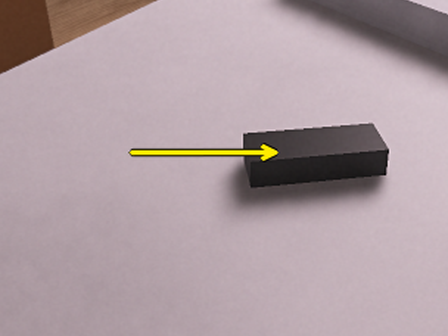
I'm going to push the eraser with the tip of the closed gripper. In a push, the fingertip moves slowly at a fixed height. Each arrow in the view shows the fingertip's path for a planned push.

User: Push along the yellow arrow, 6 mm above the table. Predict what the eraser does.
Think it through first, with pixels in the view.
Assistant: The push goes from (132, 152) to (274, 152).
In the view, it goes mostly right.
The center of mass is at (314, 154).
The push's line passes through the center of mass.
Pushing right, through the center of mass, slides it with almost no turn.
Answer: It slides along with almost no turn.
